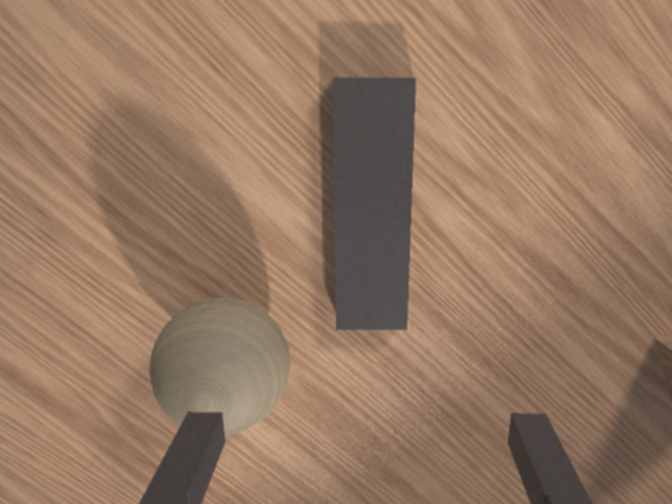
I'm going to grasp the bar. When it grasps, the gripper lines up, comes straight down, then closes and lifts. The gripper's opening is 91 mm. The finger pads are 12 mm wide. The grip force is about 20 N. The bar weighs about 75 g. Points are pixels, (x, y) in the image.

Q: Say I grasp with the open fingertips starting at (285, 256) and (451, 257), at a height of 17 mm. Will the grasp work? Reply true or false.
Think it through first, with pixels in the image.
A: Way in: clear.
Between the pads: nothing. They close 2 mm short of it.
Answer: false
